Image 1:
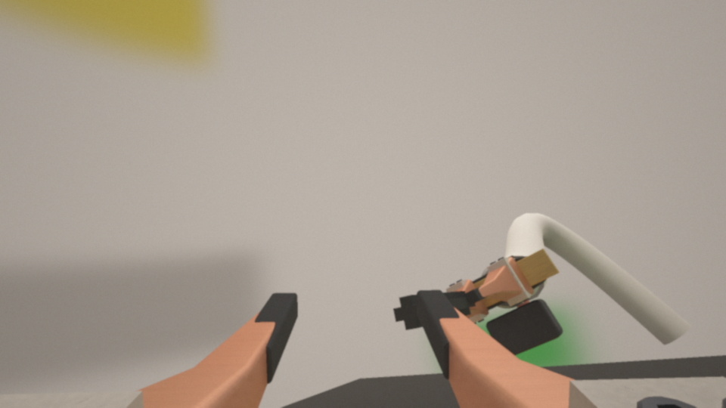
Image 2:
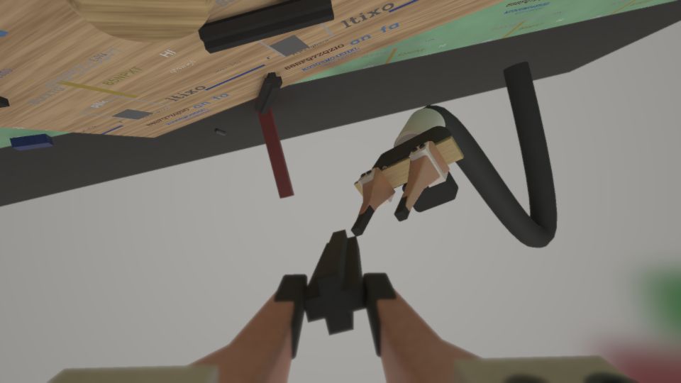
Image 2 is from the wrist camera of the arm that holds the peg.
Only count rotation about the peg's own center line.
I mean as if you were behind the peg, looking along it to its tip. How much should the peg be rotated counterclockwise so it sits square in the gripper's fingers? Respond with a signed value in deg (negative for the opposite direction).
-13.6
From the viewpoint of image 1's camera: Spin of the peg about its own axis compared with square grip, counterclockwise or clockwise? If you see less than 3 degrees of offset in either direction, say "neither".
clockwise
